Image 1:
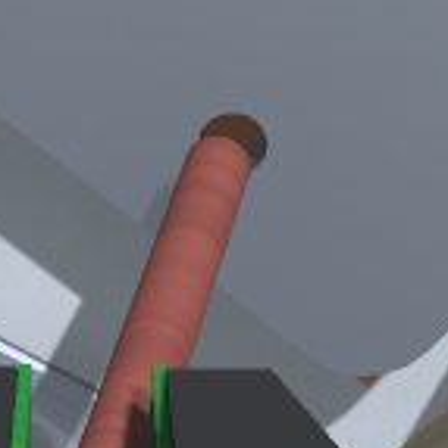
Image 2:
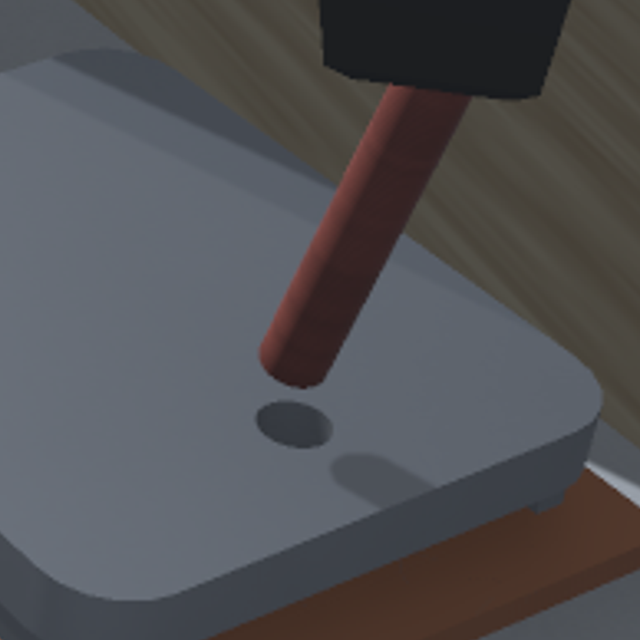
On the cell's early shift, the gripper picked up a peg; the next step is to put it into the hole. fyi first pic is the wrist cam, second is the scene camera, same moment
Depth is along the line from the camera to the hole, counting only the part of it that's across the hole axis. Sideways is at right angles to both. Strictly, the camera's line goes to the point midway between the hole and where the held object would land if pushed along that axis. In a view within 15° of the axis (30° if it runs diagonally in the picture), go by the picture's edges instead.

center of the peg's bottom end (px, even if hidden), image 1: (220, 159)
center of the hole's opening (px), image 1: (232, 145)
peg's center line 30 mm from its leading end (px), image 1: (146, 373)
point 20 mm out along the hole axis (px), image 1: (227, 237)
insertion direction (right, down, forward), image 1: [0.07, -0.38, 0.92]
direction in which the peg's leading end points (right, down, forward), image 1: [0.22, -0.54, 0.81]
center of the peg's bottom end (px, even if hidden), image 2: (290, 366)
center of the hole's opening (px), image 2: (294, 424)
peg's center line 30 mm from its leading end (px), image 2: (417, 116)
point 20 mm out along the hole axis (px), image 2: (335, 230)
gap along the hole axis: 6.5 mm
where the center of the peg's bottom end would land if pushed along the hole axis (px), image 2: (277, 427)
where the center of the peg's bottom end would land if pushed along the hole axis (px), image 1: (221, 132)
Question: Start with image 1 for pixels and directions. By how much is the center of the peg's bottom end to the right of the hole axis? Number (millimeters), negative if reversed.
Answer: -1.0
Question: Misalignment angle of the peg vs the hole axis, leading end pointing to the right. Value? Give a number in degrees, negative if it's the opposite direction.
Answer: 9
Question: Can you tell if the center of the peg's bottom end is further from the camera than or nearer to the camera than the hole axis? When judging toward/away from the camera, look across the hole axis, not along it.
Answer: nearer
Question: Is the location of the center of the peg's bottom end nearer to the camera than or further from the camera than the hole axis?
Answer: nearer
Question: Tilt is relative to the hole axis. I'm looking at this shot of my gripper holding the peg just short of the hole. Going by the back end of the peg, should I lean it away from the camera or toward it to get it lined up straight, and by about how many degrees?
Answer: Toward the camera, 11°
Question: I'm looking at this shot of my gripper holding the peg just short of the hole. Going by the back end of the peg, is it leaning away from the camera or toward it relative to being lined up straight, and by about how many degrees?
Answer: Away from the camera, 11°
